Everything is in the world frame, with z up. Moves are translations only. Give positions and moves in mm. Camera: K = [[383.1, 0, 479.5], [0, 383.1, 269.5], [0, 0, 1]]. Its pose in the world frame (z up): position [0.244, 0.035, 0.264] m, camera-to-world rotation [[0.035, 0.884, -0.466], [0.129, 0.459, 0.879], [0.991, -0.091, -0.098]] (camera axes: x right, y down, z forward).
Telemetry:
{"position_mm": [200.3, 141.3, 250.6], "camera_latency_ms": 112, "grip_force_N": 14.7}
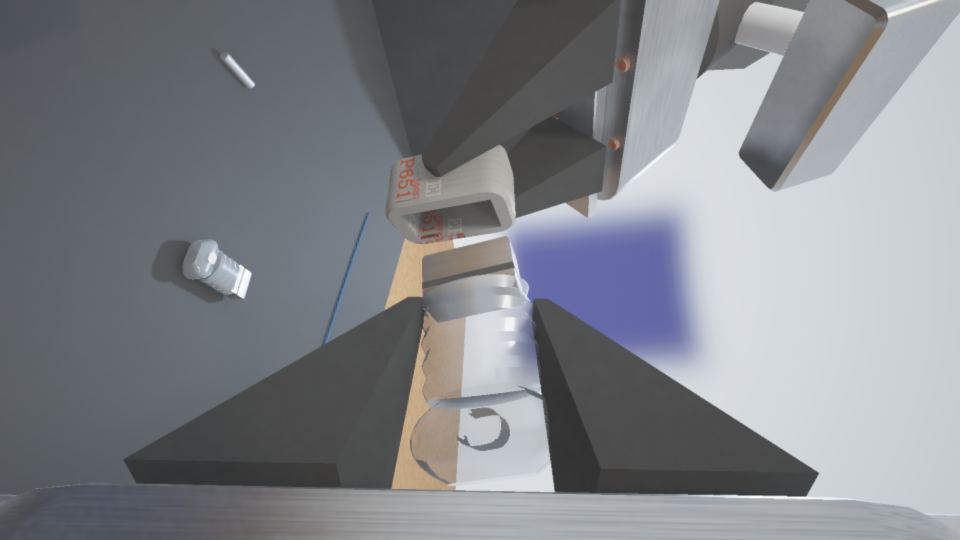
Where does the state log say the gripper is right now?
[200.3, 141.3, 250.6]
